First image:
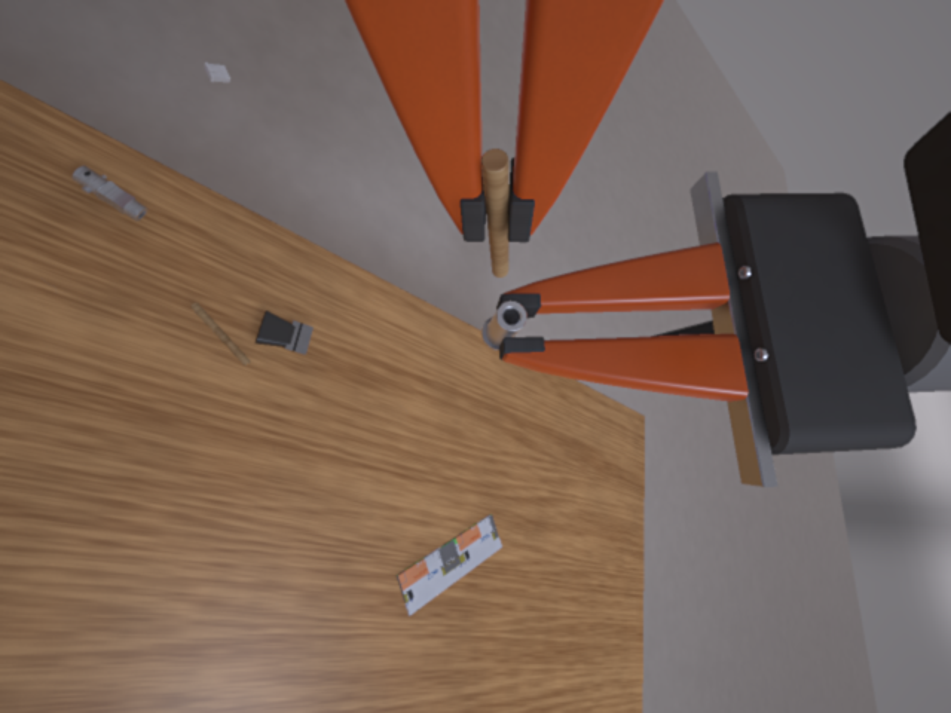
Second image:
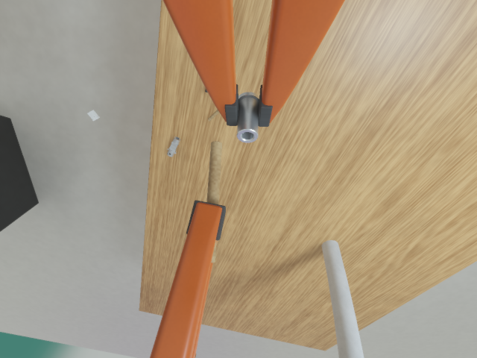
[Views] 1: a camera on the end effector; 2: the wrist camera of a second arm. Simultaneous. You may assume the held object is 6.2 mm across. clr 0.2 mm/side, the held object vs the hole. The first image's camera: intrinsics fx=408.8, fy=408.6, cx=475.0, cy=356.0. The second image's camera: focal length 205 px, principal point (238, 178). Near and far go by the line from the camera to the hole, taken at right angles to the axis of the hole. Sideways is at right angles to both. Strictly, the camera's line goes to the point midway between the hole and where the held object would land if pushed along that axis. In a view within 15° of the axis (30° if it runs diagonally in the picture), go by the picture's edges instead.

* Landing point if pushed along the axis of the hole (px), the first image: (499, 272)
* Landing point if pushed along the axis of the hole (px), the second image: (216, 140)
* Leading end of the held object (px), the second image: (216, 143)
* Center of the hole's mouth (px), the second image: (247, 136)

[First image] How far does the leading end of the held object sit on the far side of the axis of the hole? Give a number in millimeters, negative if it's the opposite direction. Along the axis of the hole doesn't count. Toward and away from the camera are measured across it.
+12.0

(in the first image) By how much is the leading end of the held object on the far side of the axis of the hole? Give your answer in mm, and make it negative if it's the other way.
+12.0

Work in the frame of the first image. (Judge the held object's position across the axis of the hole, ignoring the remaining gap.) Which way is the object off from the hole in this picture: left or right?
left

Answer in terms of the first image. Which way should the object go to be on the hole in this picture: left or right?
right
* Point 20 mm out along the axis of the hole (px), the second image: (246, 169)

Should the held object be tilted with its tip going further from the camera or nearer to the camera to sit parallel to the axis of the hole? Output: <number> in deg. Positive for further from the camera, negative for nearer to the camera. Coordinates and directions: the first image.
-8

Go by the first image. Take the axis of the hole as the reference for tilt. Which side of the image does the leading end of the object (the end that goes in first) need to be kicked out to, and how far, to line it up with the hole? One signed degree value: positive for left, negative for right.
11°

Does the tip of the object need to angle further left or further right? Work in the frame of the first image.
Further left
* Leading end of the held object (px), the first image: (500, 270)
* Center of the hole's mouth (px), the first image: (511, 315)
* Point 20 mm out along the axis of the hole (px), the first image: (526, 296)
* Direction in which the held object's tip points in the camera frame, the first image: [0.08, 0.19, 0.98]
